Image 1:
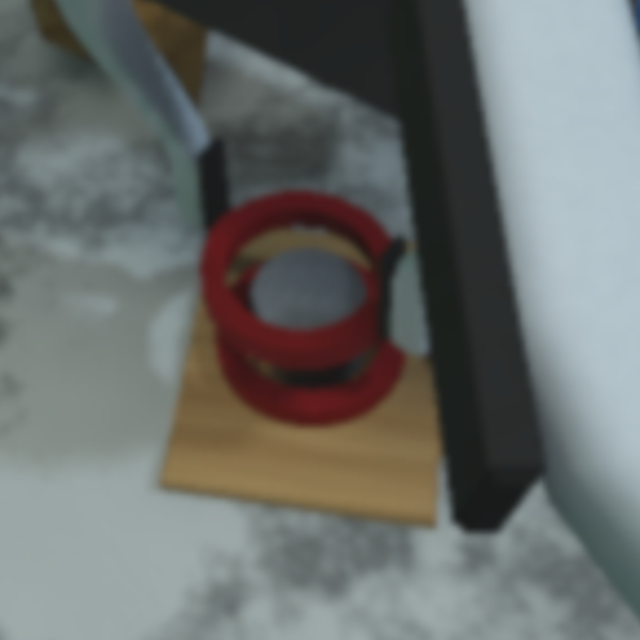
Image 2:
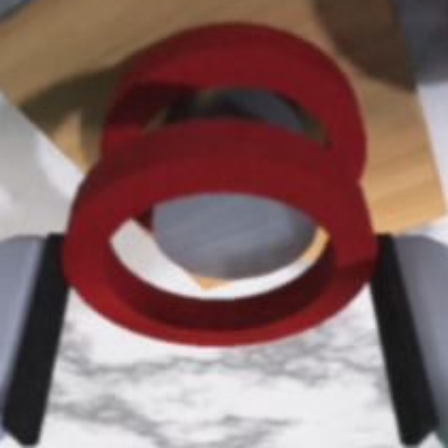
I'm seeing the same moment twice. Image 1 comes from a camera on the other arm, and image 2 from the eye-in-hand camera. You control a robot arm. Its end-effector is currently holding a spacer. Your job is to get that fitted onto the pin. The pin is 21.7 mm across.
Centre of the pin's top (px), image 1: (309, 292)
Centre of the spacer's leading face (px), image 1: (299, 285)
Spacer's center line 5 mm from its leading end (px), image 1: (299, 269)
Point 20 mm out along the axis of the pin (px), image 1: (307, 226)
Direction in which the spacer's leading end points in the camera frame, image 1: [0.09, 0.72, 0.69]
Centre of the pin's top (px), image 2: (234, 233)
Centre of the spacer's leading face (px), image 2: (219, 238)
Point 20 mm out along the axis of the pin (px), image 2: (239, 373)
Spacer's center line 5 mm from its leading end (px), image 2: (219, 268)
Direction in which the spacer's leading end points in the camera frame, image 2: [-0.02, -0.81, 0.59]
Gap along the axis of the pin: 0.7 mm
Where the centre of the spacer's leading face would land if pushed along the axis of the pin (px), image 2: (219, 234)
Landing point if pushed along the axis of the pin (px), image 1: (299, 287)
